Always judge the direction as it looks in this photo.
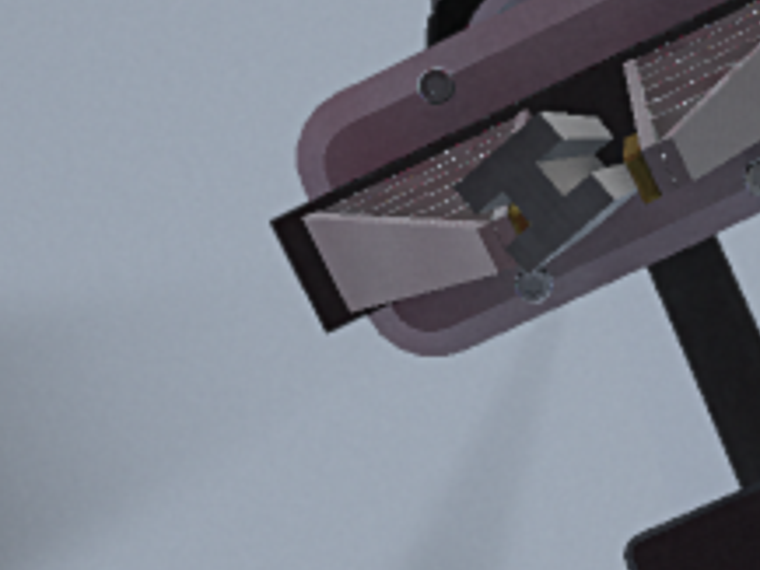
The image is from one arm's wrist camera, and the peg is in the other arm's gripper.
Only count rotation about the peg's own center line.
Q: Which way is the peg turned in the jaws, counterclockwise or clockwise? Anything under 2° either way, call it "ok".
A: counterclockwise
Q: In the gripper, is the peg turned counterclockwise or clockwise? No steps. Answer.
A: counterclockwise
